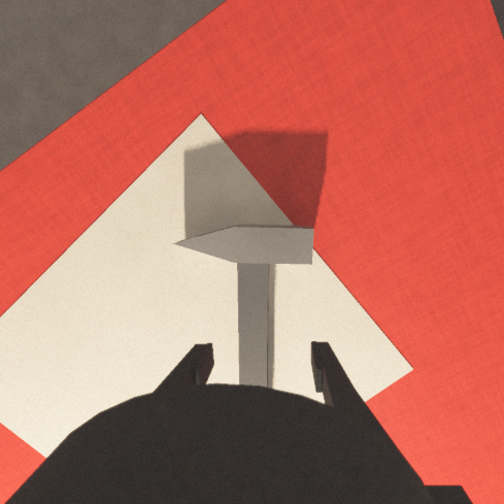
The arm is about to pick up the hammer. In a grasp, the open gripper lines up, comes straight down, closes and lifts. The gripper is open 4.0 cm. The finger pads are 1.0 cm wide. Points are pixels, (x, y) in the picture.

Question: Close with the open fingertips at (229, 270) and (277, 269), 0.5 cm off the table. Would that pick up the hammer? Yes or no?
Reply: Yes
